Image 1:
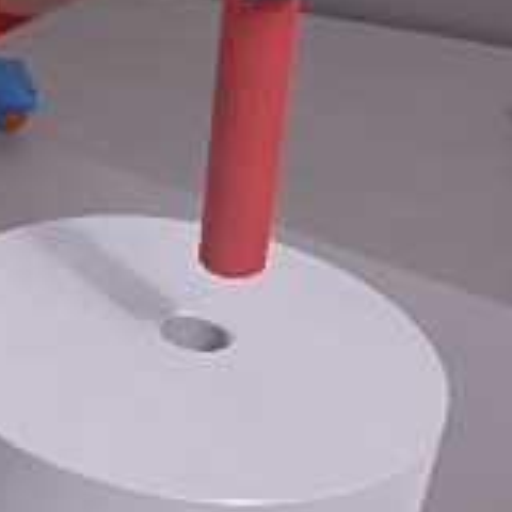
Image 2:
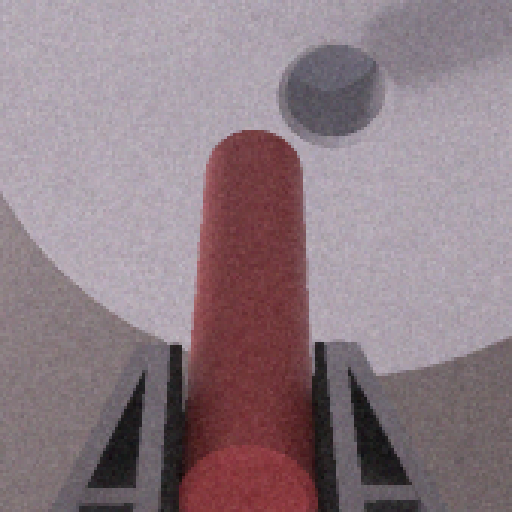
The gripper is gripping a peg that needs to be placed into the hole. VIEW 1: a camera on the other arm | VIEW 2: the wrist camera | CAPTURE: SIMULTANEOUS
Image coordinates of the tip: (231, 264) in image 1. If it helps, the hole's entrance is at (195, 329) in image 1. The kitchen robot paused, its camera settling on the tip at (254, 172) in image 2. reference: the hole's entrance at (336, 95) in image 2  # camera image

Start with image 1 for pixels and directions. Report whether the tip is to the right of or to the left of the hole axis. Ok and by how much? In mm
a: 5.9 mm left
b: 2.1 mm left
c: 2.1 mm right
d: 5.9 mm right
d

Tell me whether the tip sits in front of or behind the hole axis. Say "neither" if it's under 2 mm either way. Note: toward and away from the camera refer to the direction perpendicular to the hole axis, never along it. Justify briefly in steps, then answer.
Image 1: tip at (231, 264), hole at (195, 329)
Image 2: tip at (254, 172), hole at (336, 95)
Let g be the gap along the axis, d the offset away from image 1's camera, and s the offset to the right in image 1
s ≈ 5.9 mm
In image 1 it looks 15.9 mm out along the axis: 0.86 g + 0.5 d - 0.01 s = 15.9
In image 2 it looks -14.2 mm across the axis (right is positive): 0.87 d - 0.5 s = -14.2
Solving: g = 26.1 mm, d = -12.9 mm
So: In front

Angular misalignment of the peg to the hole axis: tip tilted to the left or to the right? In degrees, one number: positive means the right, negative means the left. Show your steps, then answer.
Tip at (231, 264)
50 mm back along its center line: (254, 54)
If it were straight, that would be at (267, 52)
The difference has a component of 12.6 px to the left
At about 4.94 px/mm, that's 12.6 / 4.94 = 2.6 mm
Its rear end leans asin(2.6 / 50) = 3° that way, so its tip points to the right
So: 3

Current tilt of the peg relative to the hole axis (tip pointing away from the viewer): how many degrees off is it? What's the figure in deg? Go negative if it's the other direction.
2
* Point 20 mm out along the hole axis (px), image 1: (206, 258)
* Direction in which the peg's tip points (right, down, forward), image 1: [0.00, 0.91, 0.42]
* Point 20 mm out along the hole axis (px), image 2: (343, 150)
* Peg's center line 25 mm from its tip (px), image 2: (252, 246)
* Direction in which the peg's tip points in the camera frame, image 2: [0.00, -0.54, 0.84]
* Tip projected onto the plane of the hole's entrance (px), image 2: (252, 99)
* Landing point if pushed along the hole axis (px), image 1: (214, 361)

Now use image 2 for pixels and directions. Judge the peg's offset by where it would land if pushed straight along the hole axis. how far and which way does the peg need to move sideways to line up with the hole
14.2 mm right

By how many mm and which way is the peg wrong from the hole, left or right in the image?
14.2 mm left
